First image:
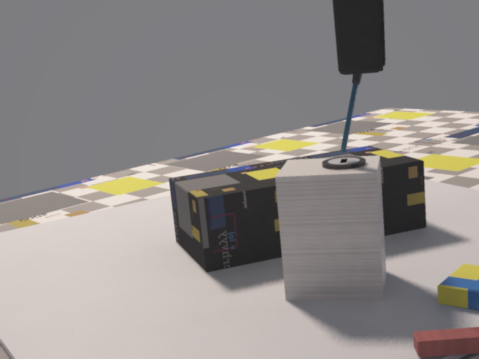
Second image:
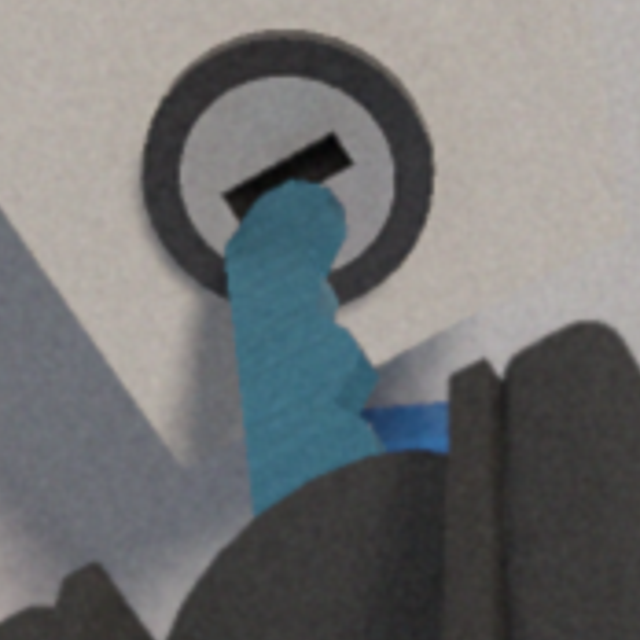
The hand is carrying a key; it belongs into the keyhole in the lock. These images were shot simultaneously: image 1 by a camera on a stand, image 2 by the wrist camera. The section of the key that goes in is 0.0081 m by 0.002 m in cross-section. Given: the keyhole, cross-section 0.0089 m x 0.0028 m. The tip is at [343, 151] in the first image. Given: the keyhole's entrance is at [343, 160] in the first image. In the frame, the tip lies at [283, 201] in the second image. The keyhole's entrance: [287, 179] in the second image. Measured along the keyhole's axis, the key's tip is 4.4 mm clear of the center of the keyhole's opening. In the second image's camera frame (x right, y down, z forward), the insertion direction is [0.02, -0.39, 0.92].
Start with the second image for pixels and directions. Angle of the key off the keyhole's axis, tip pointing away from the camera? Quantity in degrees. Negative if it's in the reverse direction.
-10
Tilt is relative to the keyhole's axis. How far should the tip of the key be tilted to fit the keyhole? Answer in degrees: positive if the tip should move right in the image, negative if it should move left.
+10°
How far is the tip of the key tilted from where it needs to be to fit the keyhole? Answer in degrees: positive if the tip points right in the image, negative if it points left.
-10°
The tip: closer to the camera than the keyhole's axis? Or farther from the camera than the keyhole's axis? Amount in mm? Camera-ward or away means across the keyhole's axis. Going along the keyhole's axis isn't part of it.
closer, 0.1 mm
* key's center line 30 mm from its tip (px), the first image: [355, 84]
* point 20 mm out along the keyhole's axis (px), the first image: [340, 116]
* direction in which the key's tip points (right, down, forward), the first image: [-0.15, 0.96, 0.25]
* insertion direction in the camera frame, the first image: [0.09, 0.97, 0.22]
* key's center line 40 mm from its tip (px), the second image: [344, 614]
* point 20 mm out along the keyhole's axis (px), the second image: [264, 296]
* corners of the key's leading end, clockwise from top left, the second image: [258, 198], [291, 180], [307, 203], [275, 221]
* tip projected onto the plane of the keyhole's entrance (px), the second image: [288, 177]
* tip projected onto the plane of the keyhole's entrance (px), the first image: [343, 160]
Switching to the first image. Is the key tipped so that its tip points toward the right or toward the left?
Its tip points toward the left.
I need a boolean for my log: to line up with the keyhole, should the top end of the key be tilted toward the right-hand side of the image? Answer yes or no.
no
